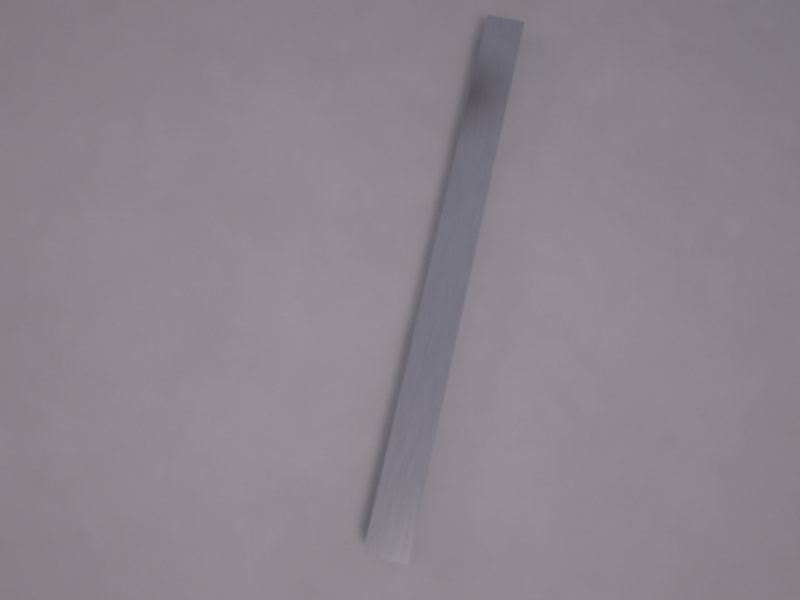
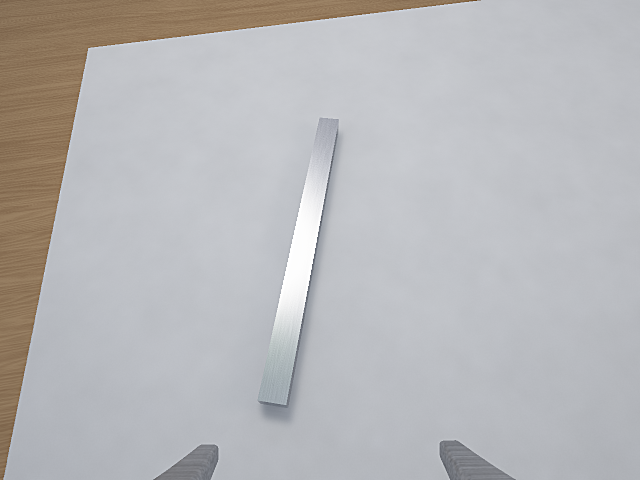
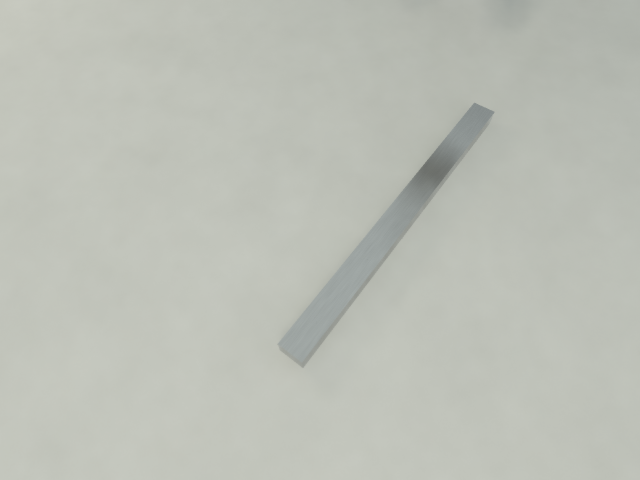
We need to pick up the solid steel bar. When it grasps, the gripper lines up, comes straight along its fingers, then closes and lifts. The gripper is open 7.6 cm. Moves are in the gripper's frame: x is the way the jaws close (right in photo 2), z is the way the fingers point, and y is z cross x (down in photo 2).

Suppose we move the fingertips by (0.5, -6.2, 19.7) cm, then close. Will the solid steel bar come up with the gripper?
Yes

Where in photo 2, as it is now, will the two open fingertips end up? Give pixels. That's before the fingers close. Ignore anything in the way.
(283, 235) and (375, 233)

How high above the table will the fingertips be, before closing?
1.1 cm

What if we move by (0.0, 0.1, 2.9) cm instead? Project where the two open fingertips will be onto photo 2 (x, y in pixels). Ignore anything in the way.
(236, 412) and (419, 409)

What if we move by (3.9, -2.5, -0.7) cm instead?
(330, 389) and (568, 385)
